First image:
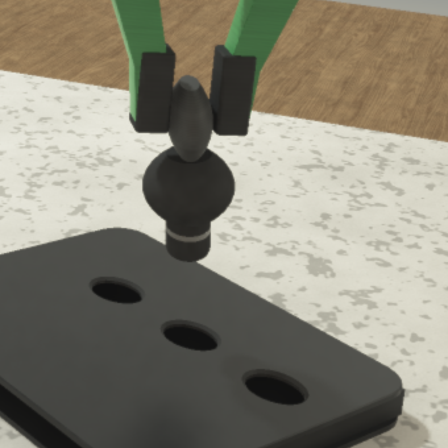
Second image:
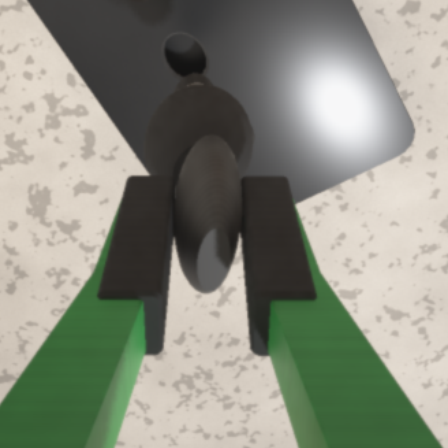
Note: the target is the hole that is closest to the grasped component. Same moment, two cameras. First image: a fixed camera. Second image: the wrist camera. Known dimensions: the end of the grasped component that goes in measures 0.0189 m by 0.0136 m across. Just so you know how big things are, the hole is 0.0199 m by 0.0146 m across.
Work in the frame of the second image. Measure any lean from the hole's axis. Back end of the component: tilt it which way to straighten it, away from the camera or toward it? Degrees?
Away from the camera, 3°
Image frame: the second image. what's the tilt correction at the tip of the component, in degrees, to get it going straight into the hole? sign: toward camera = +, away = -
+3°
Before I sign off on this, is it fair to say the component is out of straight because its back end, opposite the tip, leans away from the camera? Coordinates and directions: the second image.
No
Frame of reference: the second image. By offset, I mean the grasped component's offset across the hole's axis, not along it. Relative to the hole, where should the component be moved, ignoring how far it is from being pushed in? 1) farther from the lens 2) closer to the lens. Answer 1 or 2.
1
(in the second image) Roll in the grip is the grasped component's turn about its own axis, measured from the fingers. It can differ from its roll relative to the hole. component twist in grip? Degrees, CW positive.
+6°
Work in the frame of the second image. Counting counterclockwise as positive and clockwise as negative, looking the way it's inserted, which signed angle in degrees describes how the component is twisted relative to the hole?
-35°
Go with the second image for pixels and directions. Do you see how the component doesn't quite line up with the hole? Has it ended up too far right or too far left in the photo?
It's ended up too far right.
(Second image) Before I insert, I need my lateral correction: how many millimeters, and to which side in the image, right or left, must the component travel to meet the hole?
3.4 mm, left
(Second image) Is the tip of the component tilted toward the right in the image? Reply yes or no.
no
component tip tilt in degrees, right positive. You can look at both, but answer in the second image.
-4
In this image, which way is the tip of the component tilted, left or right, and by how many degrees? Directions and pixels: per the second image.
Left, 4 degrees
